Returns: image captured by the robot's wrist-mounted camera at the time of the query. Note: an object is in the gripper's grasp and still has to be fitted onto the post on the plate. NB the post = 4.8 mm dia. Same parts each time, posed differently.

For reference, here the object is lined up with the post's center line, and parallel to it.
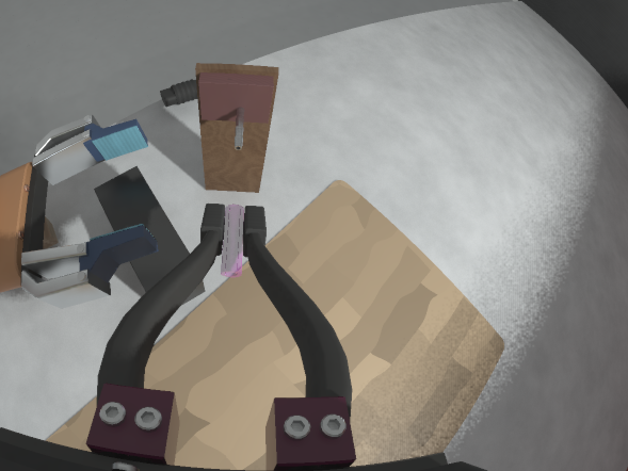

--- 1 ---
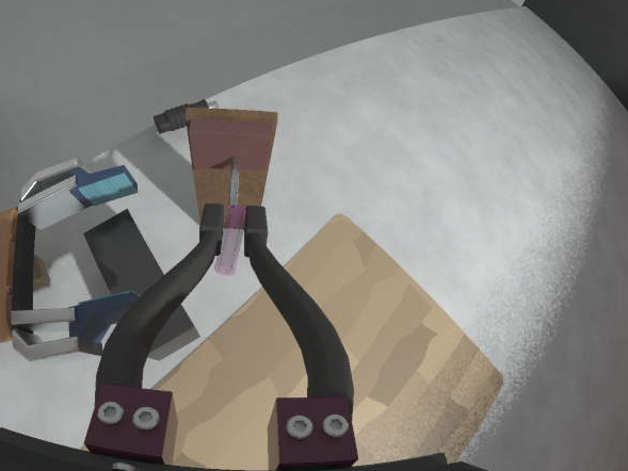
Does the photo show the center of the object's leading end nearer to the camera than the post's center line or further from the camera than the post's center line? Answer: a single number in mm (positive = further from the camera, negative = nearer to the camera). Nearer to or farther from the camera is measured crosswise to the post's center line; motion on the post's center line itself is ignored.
-2.9

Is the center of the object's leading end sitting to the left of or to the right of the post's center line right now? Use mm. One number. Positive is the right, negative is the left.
2.7

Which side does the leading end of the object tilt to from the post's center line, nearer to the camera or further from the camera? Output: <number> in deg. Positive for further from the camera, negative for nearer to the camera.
6
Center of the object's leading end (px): [238, 209]
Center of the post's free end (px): [232, 206]
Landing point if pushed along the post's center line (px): [238, 203]
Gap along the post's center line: 3.2 mm

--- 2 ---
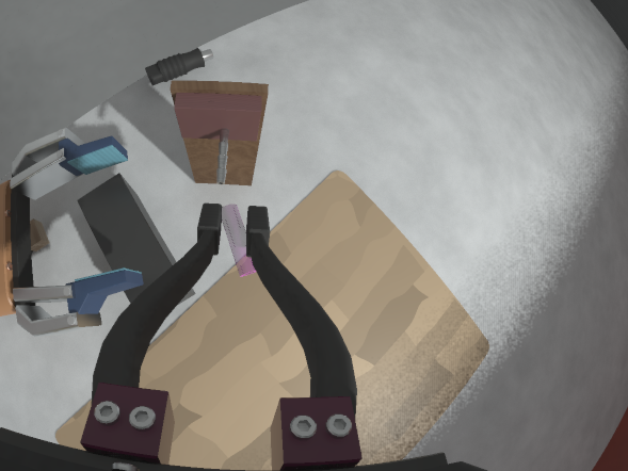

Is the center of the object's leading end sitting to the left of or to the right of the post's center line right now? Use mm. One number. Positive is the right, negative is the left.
4.0

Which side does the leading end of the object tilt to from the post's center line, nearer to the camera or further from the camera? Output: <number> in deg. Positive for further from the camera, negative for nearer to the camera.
3
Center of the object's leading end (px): [227, 207]
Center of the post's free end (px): [220, 183]
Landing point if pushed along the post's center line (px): [229, 183]
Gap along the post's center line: 11.8 mm

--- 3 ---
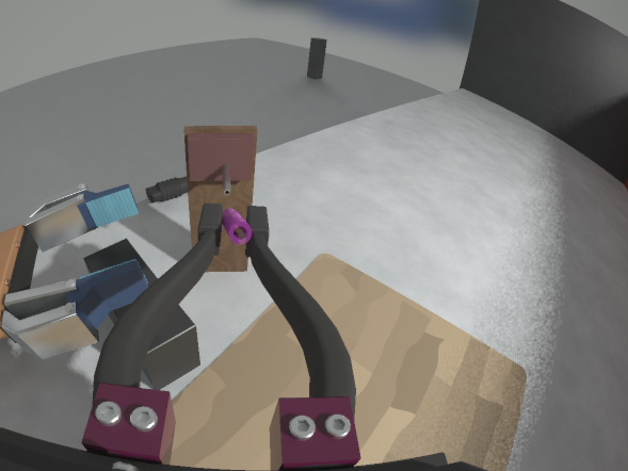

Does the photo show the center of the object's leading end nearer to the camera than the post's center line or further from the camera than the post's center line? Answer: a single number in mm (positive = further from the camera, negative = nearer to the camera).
-5.9

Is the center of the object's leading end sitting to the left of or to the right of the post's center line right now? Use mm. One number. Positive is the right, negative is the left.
0.5

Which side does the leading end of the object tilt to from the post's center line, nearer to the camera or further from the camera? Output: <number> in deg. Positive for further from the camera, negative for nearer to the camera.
27
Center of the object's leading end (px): [229, 217]
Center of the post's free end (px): [227, 192]
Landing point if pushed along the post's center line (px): [227, 183]
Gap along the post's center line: 30.2 mm

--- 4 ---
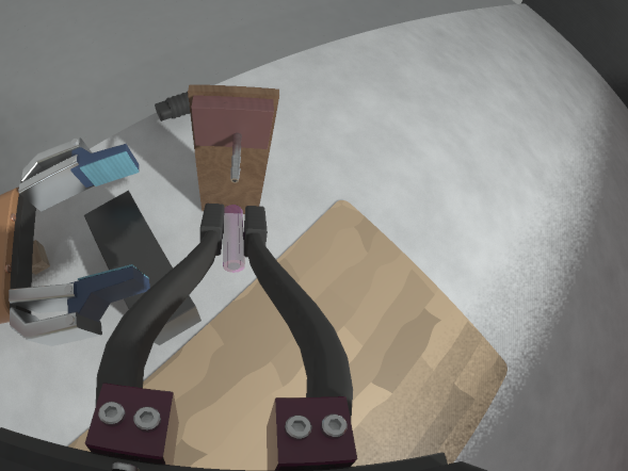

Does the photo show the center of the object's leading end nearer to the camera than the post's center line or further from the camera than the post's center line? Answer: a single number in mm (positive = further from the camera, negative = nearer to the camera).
4.3

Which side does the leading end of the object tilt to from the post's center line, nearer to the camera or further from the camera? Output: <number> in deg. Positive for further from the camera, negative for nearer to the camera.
17
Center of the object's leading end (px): [232, 211]
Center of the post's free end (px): [234, 180]
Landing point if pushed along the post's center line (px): [234, 185]
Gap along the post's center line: 14.2 mm
